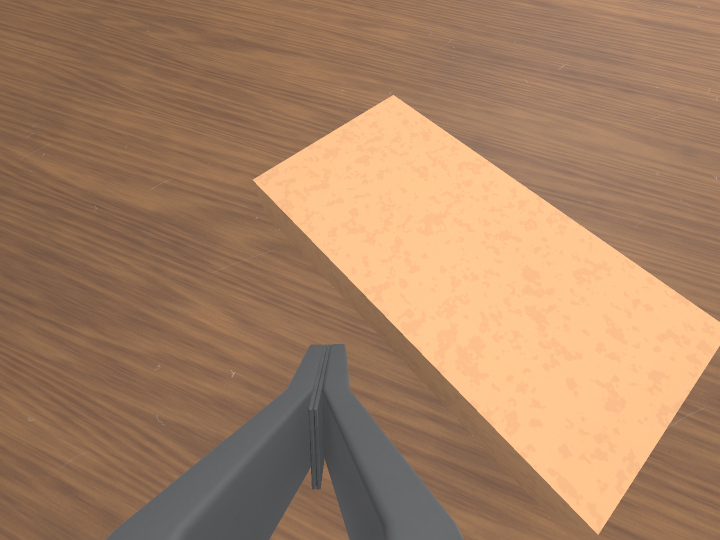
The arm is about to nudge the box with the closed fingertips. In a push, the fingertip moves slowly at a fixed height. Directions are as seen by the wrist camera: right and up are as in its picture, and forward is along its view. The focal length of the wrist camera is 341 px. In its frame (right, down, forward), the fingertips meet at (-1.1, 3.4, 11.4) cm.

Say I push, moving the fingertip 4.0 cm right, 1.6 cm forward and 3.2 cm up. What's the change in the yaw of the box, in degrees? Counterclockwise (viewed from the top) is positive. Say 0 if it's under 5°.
0

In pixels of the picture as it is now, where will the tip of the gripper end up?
(438, 277)
